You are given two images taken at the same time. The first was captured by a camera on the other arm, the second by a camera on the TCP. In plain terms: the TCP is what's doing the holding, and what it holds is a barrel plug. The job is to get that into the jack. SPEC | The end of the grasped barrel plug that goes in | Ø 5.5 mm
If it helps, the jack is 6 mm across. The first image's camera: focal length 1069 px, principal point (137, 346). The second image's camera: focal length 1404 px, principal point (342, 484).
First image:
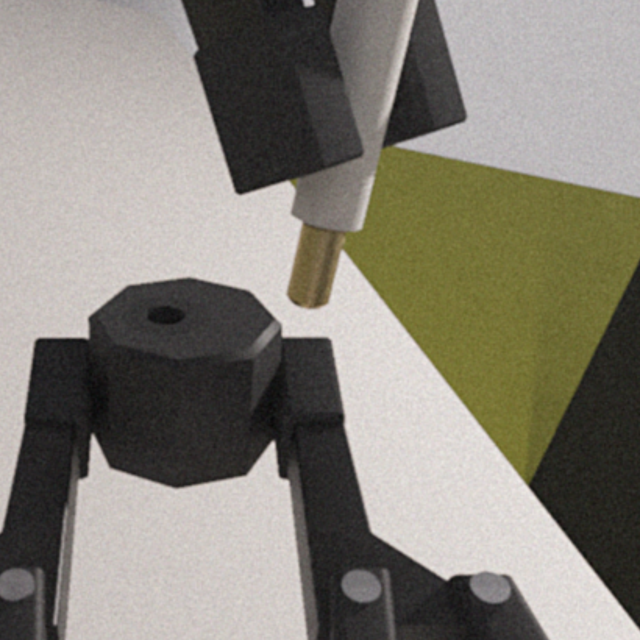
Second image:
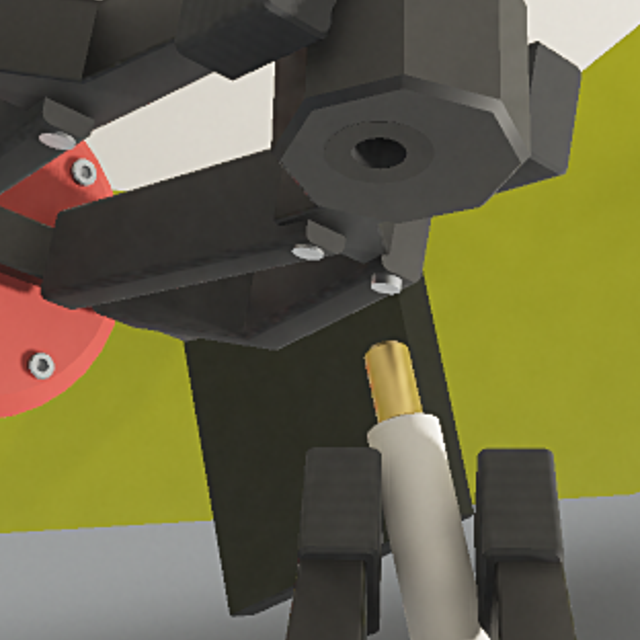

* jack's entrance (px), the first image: (165, 315)
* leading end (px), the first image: (305, 304)
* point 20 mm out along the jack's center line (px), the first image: (167, 185)
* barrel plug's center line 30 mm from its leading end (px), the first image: (362, 61)
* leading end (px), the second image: (384, 347)
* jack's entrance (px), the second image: (379, 153)
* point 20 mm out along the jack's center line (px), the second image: (376, 318)
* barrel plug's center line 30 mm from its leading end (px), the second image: (436, 578)
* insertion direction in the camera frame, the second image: [0.02, -0.94, 0.34]
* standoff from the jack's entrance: 11 mm
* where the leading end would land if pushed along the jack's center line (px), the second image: (386, 266)
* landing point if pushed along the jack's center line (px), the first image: (299, 381)
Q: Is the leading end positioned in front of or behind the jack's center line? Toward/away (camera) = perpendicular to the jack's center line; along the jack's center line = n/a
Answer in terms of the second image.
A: behind
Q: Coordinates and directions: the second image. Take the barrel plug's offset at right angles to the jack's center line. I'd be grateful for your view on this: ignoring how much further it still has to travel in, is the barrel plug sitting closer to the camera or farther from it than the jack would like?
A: farther
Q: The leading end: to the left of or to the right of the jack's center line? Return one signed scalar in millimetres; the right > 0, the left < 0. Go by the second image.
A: 1
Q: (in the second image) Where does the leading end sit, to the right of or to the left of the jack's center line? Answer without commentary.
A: right
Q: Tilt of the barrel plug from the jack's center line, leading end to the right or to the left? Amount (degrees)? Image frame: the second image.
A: left, 12 deg
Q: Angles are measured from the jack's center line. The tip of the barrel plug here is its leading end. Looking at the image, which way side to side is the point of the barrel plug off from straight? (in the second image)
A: Left
